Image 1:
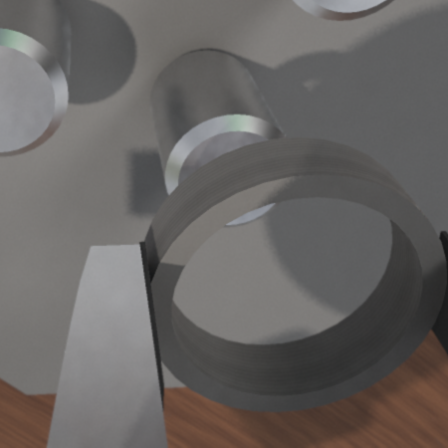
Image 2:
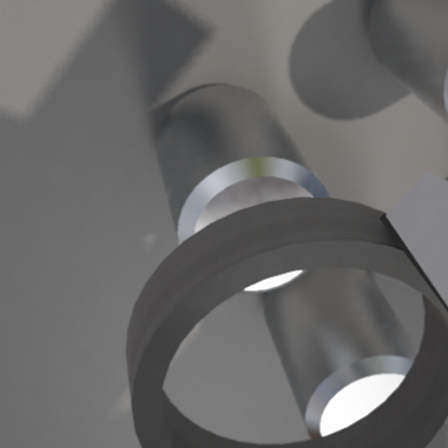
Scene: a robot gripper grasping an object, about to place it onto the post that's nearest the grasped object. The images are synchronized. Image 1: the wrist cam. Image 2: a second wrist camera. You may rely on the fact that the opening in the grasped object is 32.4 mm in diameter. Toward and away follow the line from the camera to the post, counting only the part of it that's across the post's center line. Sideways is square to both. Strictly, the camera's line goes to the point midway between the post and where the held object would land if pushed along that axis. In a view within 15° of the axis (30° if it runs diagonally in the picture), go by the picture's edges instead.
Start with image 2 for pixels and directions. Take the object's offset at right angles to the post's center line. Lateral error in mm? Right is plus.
-1.7 mm
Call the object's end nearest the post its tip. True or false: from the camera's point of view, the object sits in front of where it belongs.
False
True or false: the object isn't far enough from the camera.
False
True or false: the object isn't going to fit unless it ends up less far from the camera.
True
